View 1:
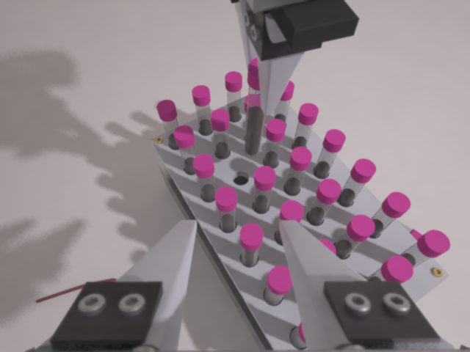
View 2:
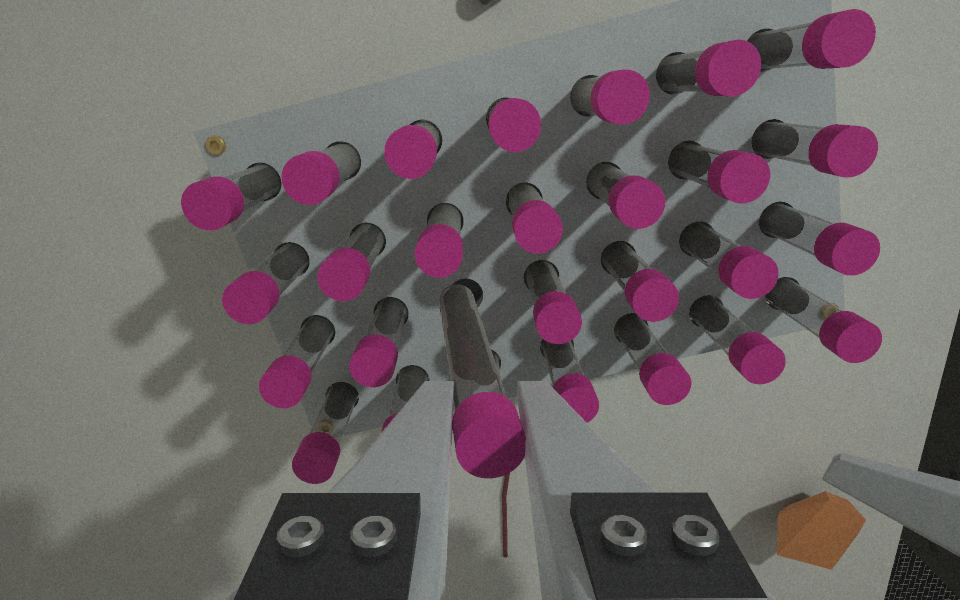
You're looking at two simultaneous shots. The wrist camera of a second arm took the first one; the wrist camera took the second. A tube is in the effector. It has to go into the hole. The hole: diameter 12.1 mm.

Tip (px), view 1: (251,150)
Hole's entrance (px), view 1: (240,178)
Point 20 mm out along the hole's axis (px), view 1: (240,163)
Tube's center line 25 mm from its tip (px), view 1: (254,129)
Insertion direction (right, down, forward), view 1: [0.01, 0.52, 0.86]
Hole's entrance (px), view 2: (465,295)
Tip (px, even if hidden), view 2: (456,300)
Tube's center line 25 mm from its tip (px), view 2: (464,333)
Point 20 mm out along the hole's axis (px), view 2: (465,316)
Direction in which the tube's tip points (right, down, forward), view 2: [-0.12, -0.34, 0.93]
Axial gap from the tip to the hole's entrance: 27.9 mm
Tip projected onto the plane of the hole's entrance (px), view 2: (458,272)
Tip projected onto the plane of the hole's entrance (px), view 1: (250,172)

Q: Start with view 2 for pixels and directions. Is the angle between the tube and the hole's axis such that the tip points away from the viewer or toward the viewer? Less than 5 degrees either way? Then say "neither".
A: neither

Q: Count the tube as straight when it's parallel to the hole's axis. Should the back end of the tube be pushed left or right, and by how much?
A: Left, 5.9°

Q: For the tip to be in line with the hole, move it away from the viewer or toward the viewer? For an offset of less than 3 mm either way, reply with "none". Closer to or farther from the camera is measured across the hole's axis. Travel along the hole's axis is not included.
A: Away

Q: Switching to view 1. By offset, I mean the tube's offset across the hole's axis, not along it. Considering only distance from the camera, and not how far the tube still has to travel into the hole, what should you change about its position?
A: Move it closer to the camera
